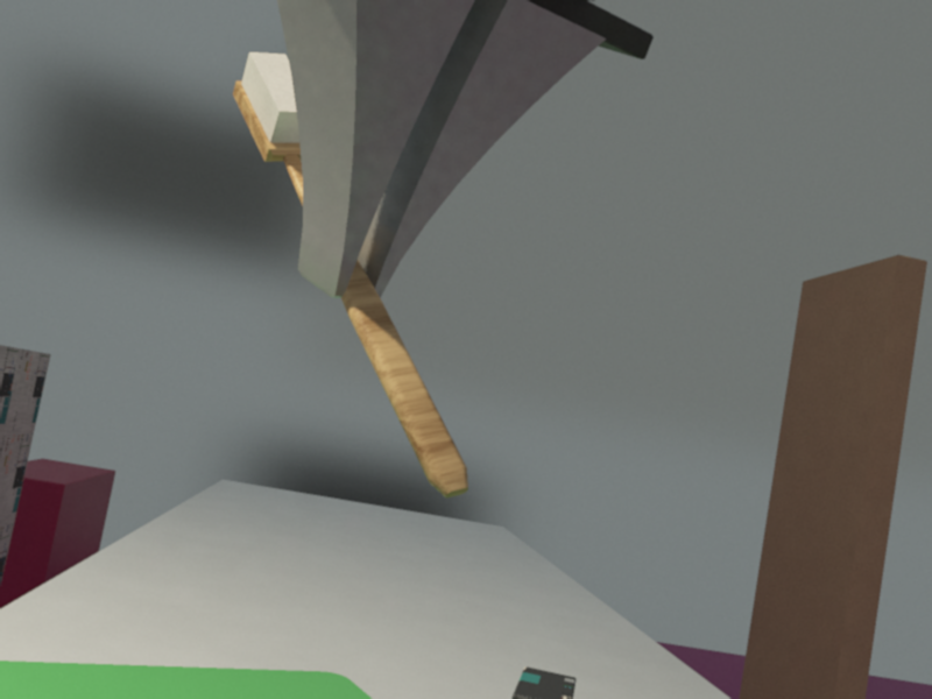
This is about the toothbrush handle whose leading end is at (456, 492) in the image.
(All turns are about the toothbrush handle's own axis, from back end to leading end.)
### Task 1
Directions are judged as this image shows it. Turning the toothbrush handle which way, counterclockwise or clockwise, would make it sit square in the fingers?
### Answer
clockwise
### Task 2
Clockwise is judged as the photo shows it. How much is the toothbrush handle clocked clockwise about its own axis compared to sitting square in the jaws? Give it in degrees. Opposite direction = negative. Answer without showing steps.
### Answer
-15
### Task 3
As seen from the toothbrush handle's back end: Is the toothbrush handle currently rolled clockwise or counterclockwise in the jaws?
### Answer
clockwise
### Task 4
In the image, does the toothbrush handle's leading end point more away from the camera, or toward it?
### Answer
toward
